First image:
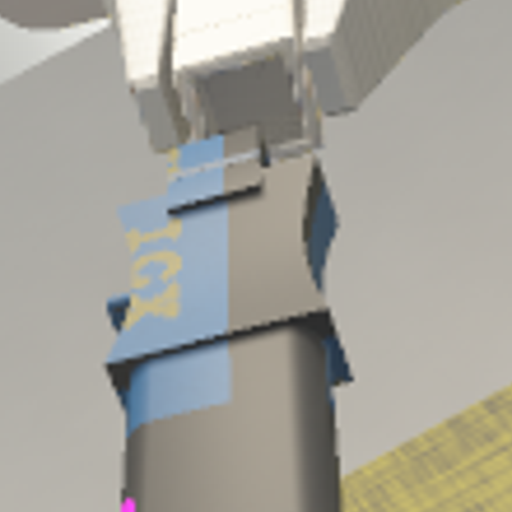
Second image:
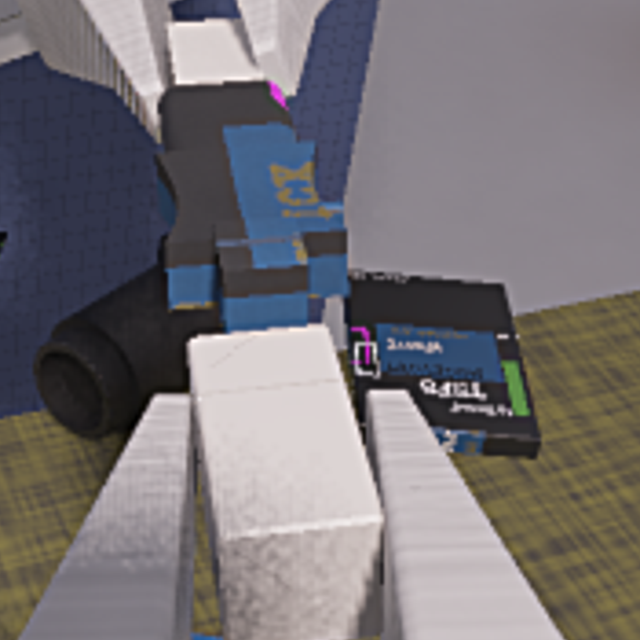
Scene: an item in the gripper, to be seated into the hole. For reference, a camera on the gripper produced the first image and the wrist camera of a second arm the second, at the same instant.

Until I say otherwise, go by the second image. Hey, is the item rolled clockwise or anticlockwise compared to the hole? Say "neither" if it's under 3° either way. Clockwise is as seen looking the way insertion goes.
neither

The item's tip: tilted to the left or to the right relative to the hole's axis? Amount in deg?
0°

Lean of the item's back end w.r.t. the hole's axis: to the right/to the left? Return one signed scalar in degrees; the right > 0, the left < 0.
0

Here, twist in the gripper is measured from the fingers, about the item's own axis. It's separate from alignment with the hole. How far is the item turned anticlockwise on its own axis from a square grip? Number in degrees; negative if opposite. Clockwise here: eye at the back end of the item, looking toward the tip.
17

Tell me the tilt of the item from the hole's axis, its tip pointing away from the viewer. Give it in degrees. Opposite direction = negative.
-5

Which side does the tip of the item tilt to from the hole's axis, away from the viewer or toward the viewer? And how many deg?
Toward, 5°

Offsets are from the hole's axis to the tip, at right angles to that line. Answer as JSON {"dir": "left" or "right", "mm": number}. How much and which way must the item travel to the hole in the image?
{"dir": "left", "mm": 2.1}

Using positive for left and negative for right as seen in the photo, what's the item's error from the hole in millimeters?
-2.1 mm
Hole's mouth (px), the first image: x=249, y=110
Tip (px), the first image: x=227, y=173
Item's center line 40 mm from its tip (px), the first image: x=229, y=473
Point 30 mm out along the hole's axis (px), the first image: x=253, y=271
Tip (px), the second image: x=266, y=304
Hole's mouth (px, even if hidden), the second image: x=260, y=386
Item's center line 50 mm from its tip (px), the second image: x=221, y=105
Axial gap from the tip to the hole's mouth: 11.8 mm
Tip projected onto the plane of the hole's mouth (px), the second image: x=284, y=381
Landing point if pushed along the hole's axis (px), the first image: x=227, y=115

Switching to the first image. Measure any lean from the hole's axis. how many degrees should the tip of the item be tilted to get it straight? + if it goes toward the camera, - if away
-5°

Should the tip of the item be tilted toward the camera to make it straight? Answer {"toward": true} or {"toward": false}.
{"toward": false}

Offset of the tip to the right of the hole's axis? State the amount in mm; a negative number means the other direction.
-2.1
